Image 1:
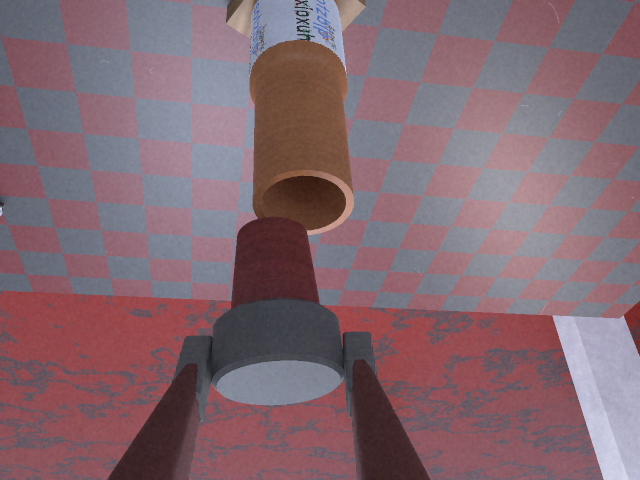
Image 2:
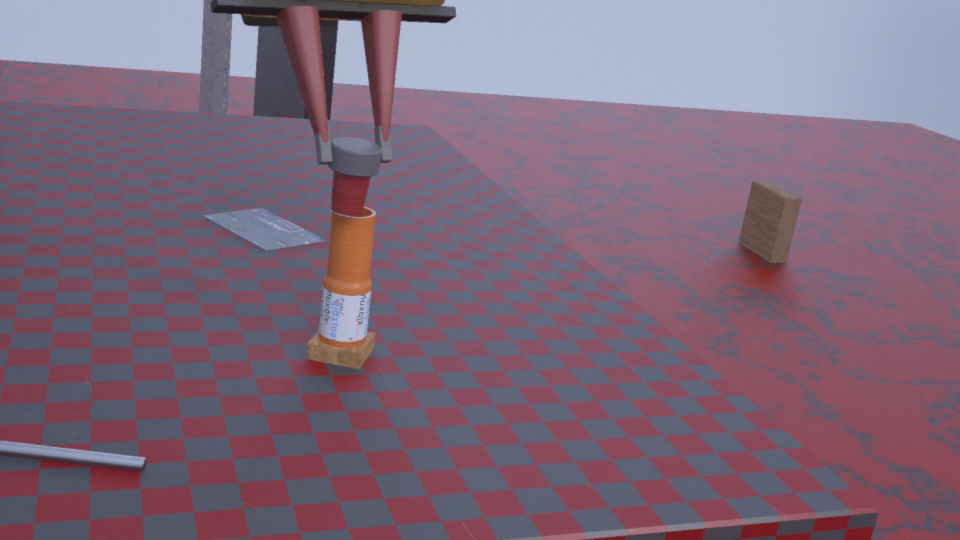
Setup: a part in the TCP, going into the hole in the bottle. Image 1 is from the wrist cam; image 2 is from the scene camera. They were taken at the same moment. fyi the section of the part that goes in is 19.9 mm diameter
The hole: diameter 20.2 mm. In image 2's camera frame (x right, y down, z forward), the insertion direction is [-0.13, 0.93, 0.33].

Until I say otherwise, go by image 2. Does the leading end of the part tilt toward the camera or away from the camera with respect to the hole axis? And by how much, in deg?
Away, 2°

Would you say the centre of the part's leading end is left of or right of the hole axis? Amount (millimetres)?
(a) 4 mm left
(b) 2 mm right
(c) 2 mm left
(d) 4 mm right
a

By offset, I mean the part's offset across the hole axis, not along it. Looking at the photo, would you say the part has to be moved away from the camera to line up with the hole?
Yes

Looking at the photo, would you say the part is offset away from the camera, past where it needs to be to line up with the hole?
No

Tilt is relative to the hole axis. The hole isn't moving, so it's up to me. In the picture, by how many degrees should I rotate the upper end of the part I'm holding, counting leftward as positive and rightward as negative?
3°

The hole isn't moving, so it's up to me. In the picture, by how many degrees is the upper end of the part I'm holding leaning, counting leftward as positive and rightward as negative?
-3°
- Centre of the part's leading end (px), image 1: (272, 237)
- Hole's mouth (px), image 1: (303, 204)
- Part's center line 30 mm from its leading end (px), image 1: (277, 352)
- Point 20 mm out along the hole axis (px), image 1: (306, 275)
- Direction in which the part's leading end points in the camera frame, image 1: [-0.08, -0.83, 0.55]
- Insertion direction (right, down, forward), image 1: [-0.05, -0.80, 0.60]
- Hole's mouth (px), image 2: (354, 211)
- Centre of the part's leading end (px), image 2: (346, 210)
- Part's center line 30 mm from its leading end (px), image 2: (354, 157)
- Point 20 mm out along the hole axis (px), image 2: (357, 176)
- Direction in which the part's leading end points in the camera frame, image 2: [-0.18, 0.91, 0.36]
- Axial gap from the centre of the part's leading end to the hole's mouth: 3 mm
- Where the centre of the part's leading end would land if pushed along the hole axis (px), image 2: (346, 216)
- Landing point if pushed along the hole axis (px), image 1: (272, 226)

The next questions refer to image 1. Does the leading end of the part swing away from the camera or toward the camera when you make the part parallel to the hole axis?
Away

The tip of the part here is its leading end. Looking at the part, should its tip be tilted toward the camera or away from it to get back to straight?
away
